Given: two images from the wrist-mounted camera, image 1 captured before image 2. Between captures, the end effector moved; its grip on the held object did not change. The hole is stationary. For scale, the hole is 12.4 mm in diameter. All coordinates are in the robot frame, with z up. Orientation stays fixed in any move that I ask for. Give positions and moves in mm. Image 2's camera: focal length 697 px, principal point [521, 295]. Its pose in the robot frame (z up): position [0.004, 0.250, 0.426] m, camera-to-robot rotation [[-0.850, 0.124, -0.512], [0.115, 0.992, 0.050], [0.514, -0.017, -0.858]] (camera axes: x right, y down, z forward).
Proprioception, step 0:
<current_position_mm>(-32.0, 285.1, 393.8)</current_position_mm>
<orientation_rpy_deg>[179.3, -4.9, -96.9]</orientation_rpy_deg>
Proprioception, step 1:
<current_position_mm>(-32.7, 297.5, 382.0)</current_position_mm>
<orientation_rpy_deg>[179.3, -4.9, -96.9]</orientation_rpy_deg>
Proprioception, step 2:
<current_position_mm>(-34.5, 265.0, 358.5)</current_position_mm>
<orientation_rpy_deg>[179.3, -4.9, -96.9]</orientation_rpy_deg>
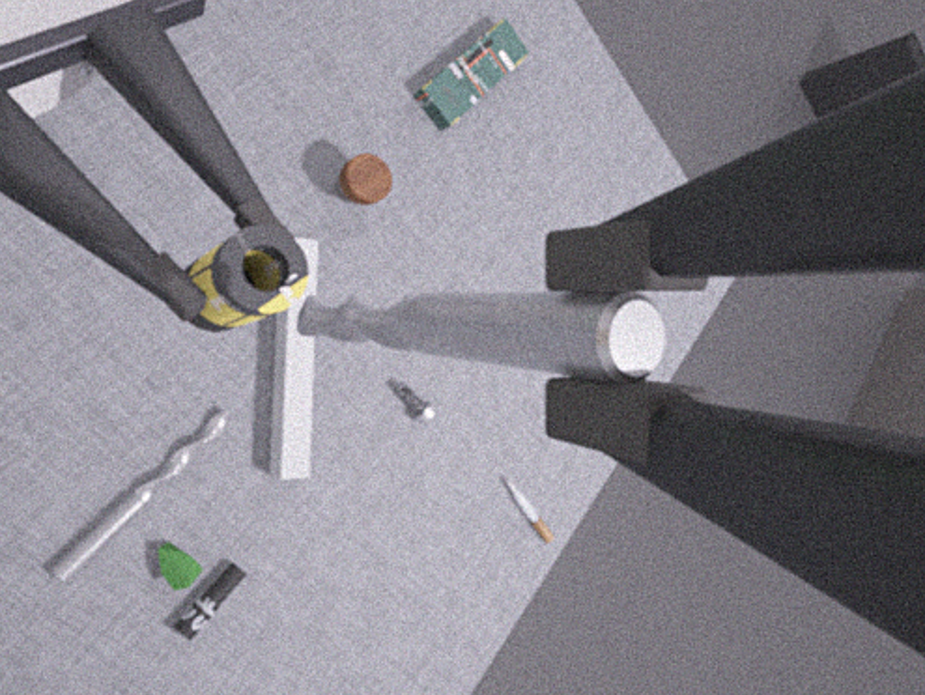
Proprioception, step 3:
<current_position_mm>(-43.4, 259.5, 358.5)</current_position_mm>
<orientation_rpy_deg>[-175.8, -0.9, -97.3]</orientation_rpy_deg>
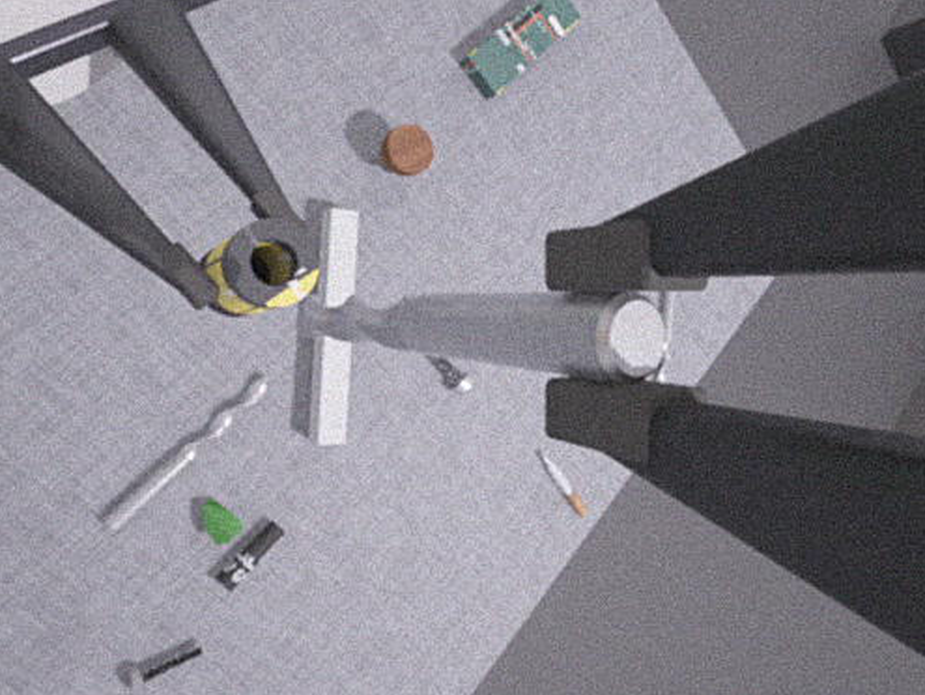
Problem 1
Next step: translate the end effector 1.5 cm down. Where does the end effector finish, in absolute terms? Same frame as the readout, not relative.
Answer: (-43.4, 259.5, 343.5)
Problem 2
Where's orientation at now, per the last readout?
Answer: [-175.8, -0.9, -97.3]
